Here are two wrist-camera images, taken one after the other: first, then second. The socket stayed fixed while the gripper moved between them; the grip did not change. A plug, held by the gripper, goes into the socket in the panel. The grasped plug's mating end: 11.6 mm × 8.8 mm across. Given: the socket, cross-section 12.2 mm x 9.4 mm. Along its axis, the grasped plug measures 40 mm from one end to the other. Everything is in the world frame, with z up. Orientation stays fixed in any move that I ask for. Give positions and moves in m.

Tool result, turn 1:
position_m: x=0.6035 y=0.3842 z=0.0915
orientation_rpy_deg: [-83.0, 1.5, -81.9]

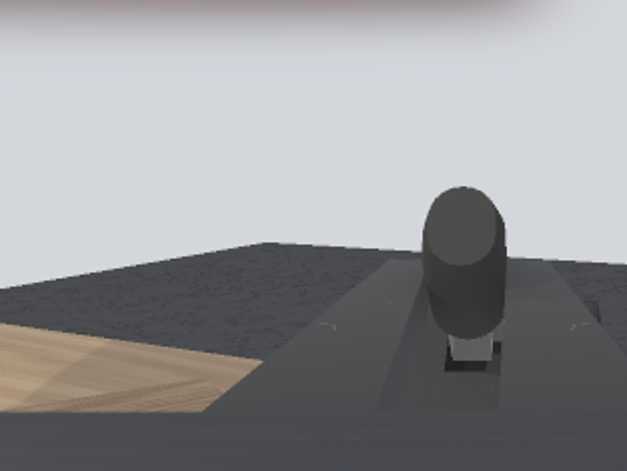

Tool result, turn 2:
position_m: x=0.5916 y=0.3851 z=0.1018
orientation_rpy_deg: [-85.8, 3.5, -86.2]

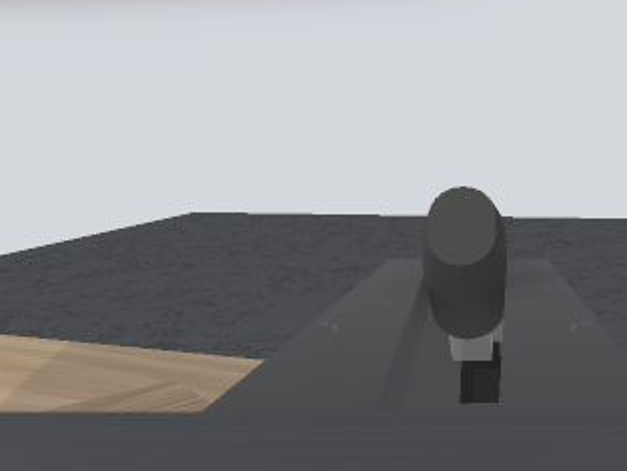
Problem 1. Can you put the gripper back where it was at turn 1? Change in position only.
x=0.0119 y=-0.0009 z=-0.0103
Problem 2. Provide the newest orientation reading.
[-85.8, 3.5, -86.2]
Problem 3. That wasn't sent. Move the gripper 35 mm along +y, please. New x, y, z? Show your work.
Now at x=0.5916 y=0.3851 z=0.1018
Move by x=0.0000 y=0.0350 z=0.0000
x: 0.5916 + 0.0000 = 0.5916
y: 0.3851 + 0.0350 = 0.4201
z: 0.1018 + 0.0000 = 0.1018
So: x=0.5916 y=0.4201 z=0.1018
